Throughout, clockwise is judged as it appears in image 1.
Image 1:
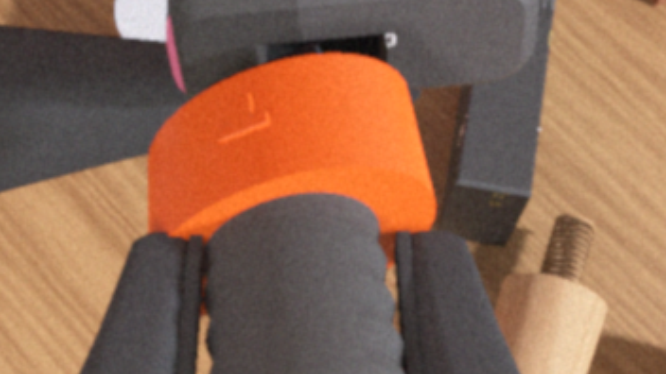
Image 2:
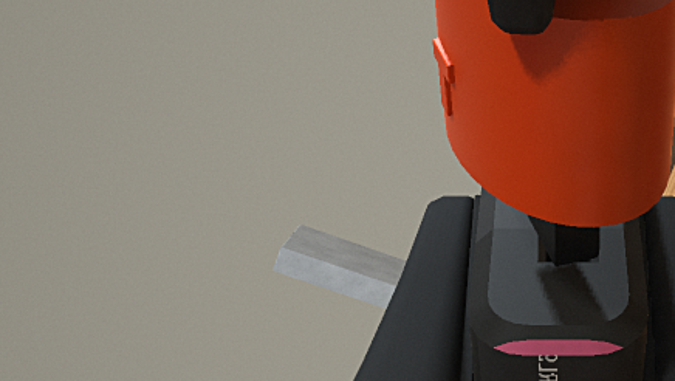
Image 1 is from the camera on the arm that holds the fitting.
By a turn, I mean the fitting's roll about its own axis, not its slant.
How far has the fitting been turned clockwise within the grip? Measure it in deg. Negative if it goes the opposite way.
-24

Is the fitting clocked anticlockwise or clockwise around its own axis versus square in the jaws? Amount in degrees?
Anticlockwise, 24°
